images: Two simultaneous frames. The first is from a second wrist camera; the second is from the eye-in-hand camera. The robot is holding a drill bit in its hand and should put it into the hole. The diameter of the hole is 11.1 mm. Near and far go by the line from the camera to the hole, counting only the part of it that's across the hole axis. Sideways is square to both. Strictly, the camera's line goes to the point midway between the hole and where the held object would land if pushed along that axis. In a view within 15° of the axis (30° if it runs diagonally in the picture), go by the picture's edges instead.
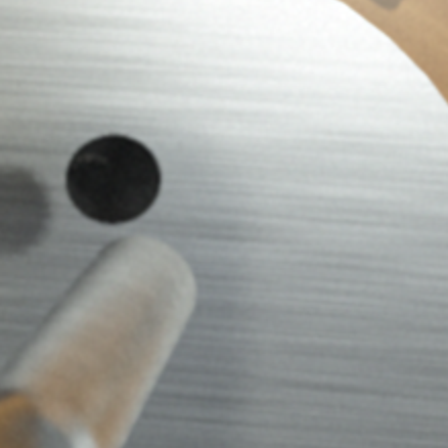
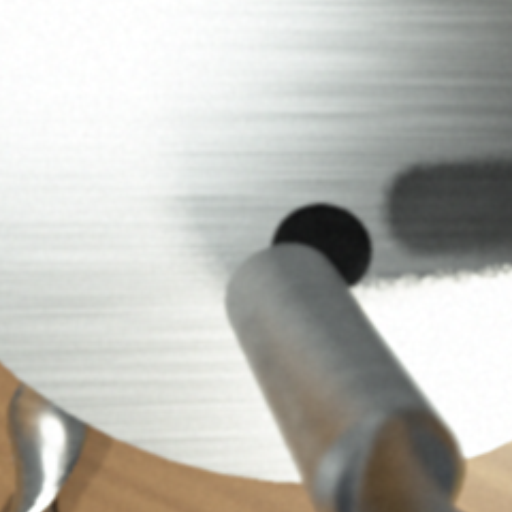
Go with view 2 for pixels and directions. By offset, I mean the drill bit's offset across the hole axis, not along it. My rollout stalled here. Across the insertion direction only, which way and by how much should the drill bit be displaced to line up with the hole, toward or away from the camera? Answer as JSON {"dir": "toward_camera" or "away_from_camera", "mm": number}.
{"dir": "away_from_camera", "mm": 3.2}
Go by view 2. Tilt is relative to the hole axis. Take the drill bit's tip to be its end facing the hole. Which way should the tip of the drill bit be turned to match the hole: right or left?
Right
